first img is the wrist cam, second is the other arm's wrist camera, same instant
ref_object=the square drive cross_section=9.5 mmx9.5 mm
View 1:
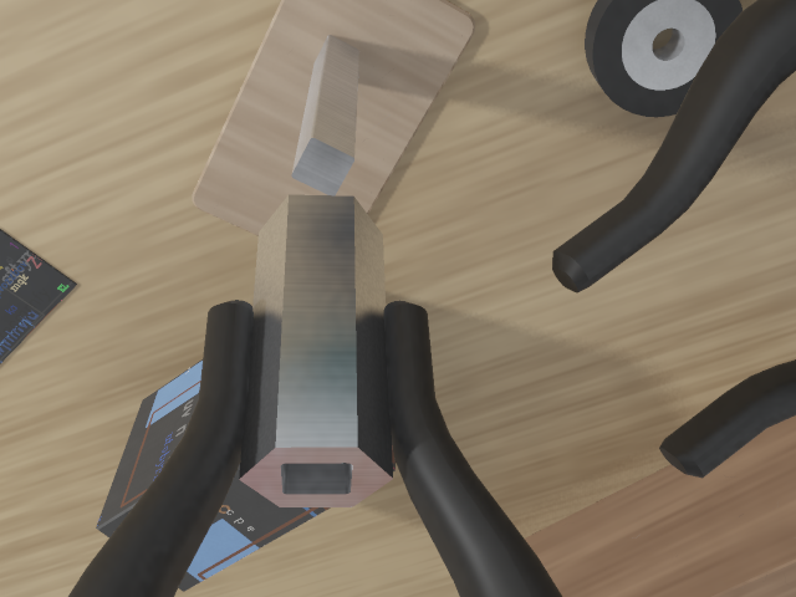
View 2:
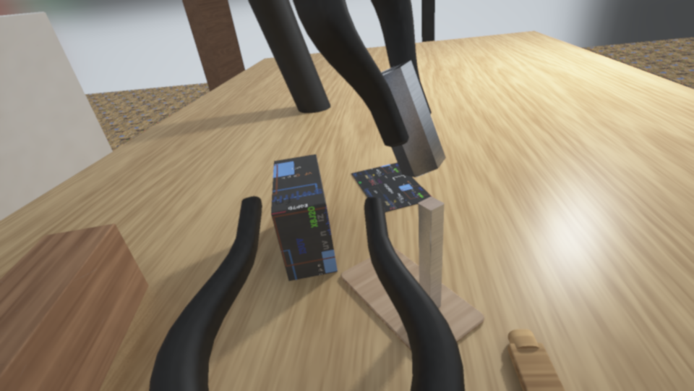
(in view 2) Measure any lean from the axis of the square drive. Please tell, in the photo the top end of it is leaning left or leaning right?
left
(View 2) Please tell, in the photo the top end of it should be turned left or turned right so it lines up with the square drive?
right
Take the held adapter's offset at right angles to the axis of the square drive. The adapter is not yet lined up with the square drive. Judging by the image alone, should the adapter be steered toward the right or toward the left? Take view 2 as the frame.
Toward the right
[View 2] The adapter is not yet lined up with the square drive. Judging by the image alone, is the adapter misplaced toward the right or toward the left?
Toward the left
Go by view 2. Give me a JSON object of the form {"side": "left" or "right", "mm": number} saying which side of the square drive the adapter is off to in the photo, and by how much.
{"side": "left", "mm": 3}
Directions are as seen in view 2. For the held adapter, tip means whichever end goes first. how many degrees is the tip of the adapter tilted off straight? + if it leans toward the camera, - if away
+5°
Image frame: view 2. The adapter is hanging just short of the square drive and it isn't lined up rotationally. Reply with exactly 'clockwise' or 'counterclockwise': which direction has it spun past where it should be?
counterclockwise
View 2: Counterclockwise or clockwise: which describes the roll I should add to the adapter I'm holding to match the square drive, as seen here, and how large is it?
Clockwise, 25°.
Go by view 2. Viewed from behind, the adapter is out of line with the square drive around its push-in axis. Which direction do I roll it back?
Clockwise
